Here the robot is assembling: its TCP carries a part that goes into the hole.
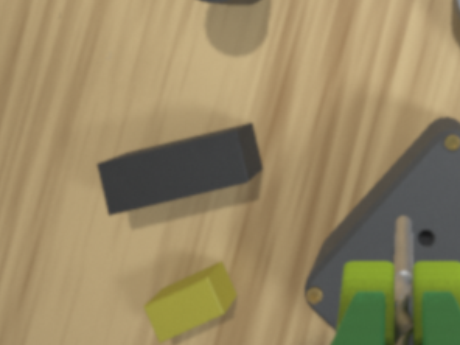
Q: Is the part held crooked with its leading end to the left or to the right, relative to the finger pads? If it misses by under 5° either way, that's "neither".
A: neither

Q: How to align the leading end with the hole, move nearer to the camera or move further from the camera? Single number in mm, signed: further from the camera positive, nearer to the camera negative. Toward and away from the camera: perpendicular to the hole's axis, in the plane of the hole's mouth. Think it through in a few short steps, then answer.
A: Leading end at [403, 223], hole at [426, 238]
Gap along the axis ≈ 33.8 mm
Pushed straight in, it lands at [404, 187]
Its miss has a component of 51.7 px nearer to the camera
Scale that way ≈ 2.98 px/mm
Offset = 51.7 / 2.98 = 17.3 mm
Answer: +17.3

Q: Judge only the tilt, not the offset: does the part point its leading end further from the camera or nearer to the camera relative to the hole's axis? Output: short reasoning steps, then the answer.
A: Leading end at [403, 223]
30 mm back along its center line: [403, 289]
If it were straight, that would be at [402, 273]
The difference has a component of 15.6 px further from the camera
At about 4.81 px/mm, that's 15.6 / 4.81 = 3.2 mm
Its back end leans asin(3.2 / 30) = 6° that way, so its leading end points nearer to the camera
Answer: nearer
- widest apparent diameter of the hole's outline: 17 px
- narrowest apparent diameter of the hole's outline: 17 px
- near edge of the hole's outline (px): [425, 230]
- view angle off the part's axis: 26°
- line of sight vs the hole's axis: 21°
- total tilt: 6°
